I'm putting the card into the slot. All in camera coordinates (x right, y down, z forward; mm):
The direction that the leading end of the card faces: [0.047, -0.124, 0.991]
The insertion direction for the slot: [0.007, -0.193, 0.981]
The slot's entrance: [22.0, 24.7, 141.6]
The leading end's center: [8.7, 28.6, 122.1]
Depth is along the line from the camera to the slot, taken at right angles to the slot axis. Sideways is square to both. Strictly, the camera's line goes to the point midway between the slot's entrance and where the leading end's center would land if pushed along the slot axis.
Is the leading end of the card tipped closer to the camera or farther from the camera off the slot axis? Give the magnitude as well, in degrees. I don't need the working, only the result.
4° farther
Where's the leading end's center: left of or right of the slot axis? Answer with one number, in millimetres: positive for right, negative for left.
-13
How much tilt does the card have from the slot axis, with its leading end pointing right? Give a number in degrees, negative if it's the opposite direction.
1
